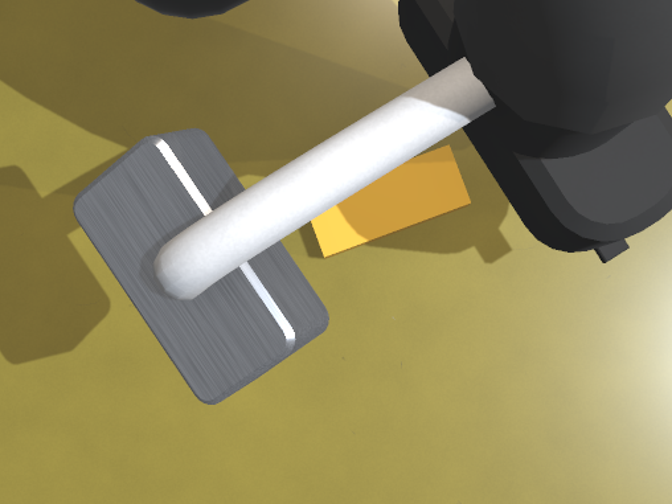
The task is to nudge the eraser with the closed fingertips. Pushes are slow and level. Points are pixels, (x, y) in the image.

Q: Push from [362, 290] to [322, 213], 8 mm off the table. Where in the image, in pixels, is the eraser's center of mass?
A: [386, 202]

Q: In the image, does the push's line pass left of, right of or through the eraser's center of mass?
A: Left of it

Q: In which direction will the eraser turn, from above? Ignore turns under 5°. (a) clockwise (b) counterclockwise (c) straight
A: a
